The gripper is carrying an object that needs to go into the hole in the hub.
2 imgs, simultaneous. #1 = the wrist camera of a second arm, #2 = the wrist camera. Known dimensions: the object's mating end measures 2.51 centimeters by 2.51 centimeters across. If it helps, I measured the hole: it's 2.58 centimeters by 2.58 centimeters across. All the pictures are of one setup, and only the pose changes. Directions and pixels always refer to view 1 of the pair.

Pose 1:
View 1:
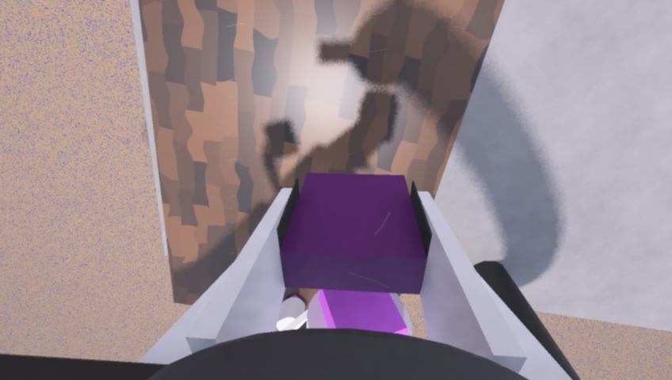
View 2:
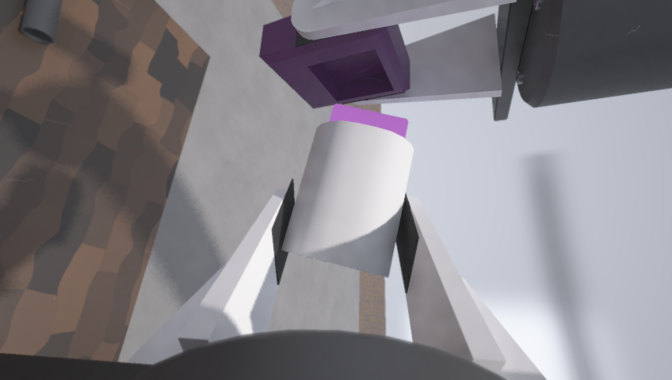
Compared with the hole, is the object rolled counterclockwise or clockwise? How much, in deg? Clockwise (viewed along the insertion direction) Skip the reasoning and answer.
Clockwise, 24 degrees
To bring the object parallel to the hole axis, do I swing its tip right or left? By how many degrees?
Left, 6 degrees
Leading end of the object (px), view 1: (362, 306)
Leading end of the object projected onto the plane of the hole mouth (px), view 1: (364, 266)

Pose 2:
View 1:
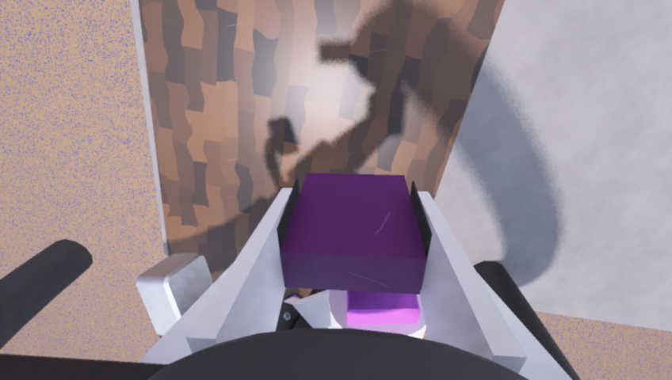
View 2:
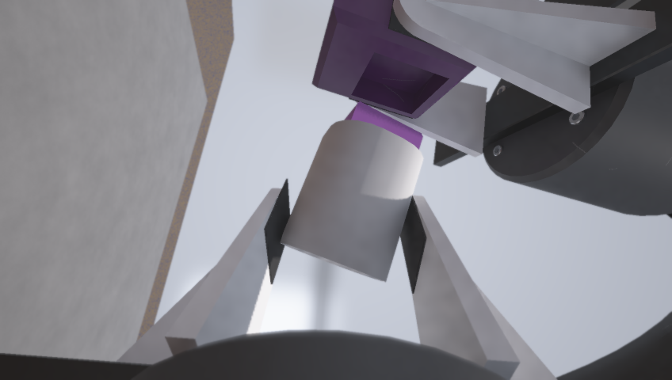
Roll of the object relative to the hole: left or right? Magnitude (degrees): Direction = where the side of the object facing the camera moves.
Right, 4 degrees
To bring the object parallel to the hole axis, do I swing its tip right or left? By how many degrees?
0 degrees
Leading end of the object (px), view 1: (380, 278)
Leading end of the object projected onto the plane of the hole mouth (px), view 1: (382, 251)

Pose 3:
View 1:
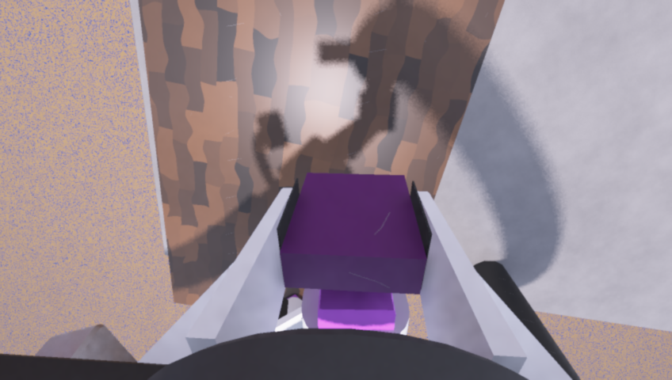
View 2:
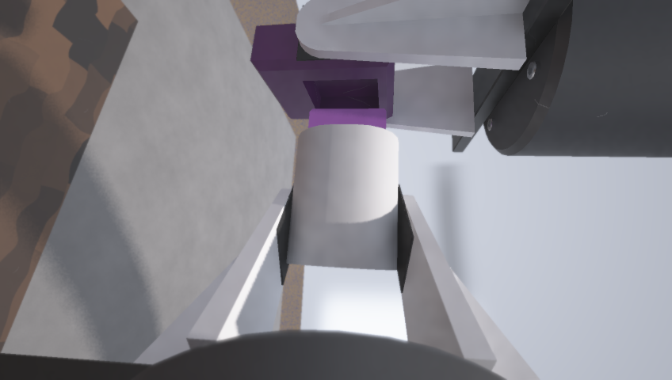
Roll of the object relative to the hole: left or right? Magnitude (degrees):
Right, 3 degrees
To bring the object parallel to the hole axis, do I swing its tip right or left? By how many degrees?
0 degrees
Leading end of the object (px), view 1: (355, 281)
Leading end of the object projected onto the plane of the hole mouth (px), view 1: (356, 259)

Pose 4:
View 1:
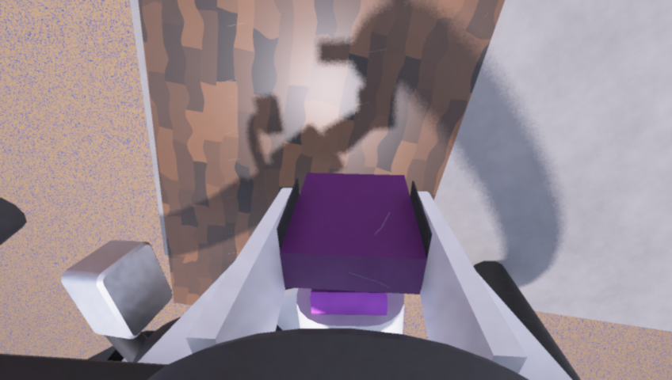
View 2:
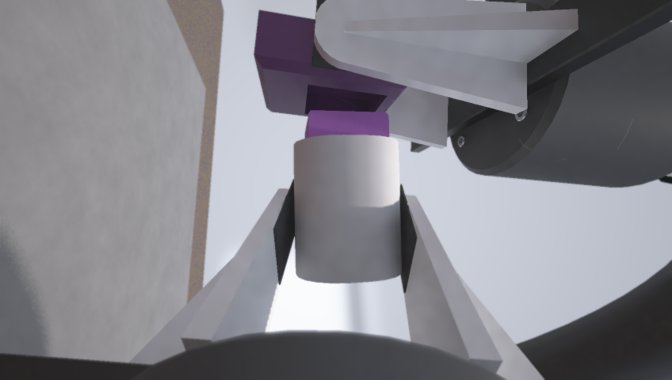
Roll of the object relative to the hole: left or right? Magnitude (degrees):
Right, 1 degree
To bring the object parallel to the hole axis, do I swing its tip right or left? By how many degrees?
Right, 3 degrees
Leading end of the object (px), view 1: (349, 268)
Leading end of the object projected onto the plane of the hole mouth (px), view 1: (349, 253)

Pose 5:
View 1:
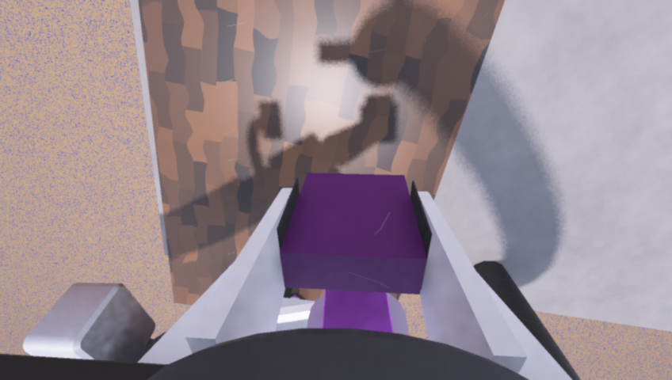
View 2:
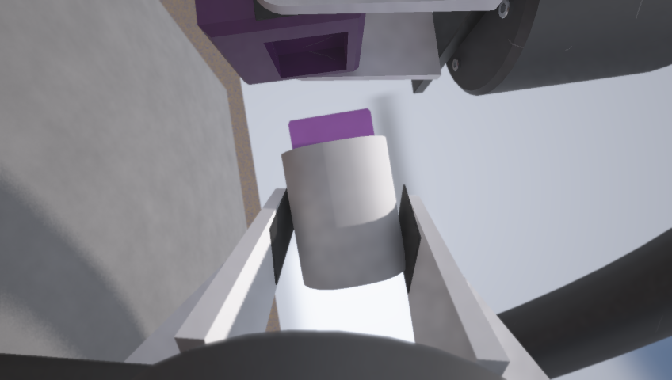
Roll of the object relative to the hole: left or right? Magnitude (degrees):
Right, 3 degrees
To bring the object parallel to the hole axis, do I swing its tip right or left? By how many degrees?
Right, 3 degrees
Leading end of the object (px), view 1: (356, 305)
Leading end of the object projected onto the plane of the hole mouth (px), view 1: (357, 260)

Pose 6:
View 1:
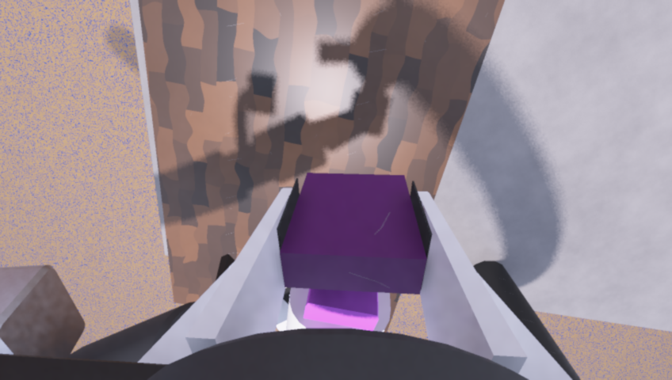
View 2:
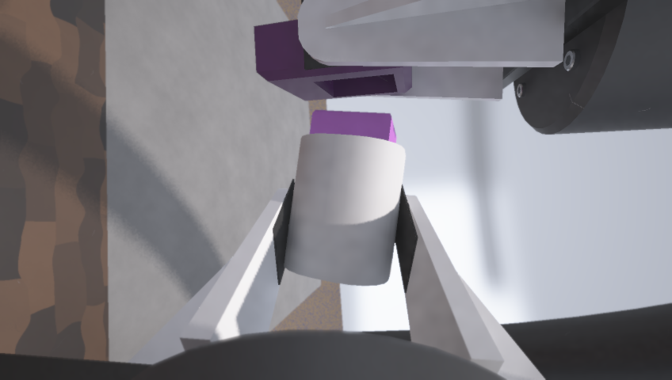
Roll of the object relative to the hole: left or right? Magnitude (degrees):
Left, 1 degree
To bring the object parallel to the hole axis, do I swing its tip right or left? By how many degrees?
Left, 10 degrees
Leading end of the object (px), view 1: (345, 279)
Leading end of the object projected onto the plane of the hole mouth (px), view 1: (345, 253)
